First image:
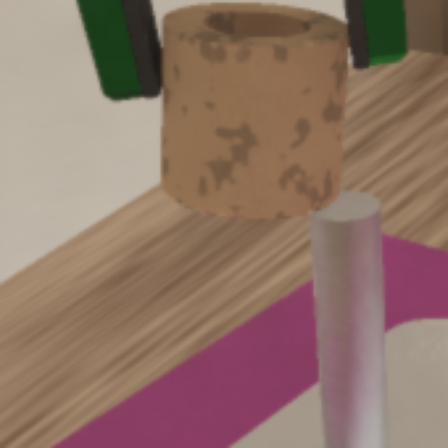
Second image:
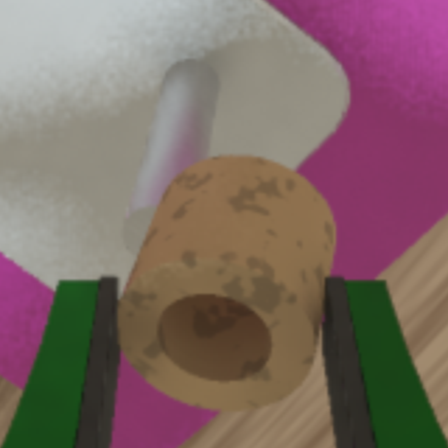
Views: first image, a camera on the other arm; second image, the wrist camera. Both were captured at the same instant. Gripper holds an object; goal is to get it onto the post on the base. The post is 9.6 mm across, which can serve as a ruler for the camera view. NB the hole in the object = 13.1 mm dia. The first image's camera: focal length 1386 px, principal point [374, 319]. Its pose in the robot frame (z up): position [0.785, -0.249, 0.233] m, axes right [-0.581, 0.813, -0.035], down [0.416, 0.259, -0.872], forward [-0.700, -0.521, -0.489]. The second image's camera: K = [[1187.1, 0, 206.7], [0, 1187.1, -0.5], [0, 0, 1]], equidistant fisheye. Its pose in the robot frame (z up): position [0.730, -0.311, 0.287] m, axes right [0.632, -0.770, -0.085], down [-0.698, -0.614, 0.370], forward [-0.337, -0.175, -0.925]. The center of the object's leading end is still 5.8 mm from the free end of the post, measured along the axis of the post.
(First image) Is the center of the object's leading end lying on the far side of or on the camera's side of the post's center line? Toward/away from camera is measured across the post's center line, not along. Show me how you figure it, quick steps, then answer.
The first image: leading end at [251, 187], post at [344, 205]
The second image: leading end at [246, 229], post at [157, 236]
Let g be the gap along the axis, d the offset away from the first image's camera, and s the offset to the right in the first image
s ≈ -12.0 mm
In the first image it looks 2.9 mm out along the axis: 0.91 g + 0.41 d + 0.01 s = 2.9
In the second image it looks -3.2 mm out along the axis: 0.56 g + 0.81 d + 0.17 s = -3.2
Solving: g = 5.8 mm, d = -5.4 mm
Answer: camera's side
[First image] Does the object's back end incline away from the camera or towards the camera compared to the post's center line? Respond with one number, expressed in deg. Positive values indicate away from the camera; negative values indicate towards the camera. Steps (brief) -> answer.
Leading end at [251, 187]
20 mm back along its center line: [256, 32]
If it were straight, that would be at [238, 35]
The difference has a component of 3.3 px away from the camera
At about 2.52 px/mm, that's 3.3 / 2.52 = 1.3 mm
Its back end leans asin(1.3 / 20) = 4° that way, so its leading end points towards the camera
Answer: 4
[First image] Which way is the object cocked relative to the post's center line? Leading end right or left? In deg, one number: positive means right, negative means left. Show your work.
Leading end at [251, 187]
20 mm back along its center line: [256, 32]
If it were straight, that would be at [238, 35]
The difference has a component of 18.4 px right
At about 8.27 px/mm, that's 18.4 / 8.27 = 2.2 mm
Its back end leans asin(2.2 / 20) = 6° that way, so its leading end points left
Answer: -6
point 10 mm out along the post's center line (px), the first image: [341, 135]
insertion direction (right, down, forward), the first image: [0.04, 0.87, 0.49]
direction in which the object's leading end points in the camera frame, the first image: [-0.07, 0.90, 0.42]
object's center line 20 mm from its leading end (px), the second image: [216, 333]
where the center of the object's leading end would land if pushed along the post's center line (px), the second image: [248, 205]
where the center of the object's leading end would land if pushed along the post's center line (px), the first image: [254, 228]
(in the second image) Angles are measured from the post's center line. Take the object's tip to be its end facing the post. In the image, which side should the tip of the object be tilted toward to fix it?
Left
